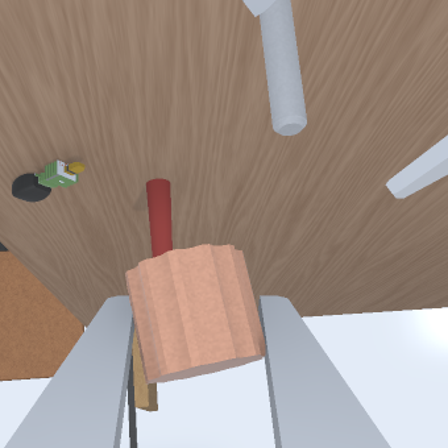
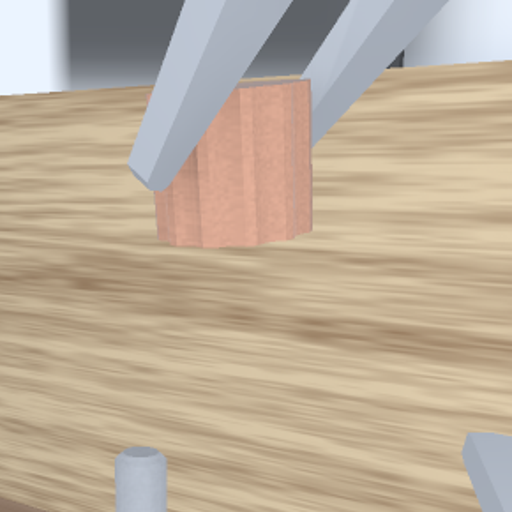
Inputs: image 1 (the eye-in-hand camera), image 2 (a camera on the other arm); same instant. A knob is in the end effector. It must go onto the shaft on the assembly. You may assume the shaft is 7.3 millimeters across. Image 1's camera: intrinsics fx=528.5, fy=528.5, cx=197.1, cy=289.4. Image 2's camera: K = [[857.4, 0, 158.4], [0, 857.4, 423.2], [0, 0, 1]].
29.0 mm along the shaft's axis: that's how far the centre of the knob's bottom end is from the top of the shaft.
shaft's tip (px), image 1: (290, 129)
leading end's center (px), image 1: (183, 266)
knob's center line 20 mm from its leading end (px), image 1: (205, 365)
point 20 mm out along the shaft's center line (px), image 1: (301, 217)
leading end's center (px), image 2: (235, 231)
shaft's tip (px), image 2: (140, 451)
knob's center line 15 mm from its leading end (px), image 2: (230, 128)
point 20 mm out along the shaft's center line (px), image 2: (139, 309)
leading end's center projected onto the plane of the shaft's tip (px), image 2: (230, 413)
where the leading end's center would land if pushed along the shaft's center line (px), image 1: (174, 135)
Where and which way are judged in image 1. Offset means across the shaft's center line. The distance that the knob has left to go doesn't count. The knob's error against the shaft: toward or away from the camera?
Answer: Toward
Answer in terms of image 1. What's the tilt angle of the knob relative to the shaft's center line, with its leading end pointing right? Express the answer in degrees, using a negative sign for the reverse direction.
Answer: -8.1
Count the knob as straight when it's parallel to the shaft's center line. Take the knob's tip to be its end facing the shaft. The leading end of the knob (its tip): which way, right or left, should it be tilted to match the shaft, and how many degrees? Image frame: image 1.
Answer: Right, 8.1°
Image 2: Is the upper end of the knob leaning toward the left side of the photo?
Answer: Yes
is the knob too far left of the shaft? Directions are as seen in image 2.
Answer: no
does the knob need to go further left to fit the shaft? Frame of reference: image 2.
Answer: yes
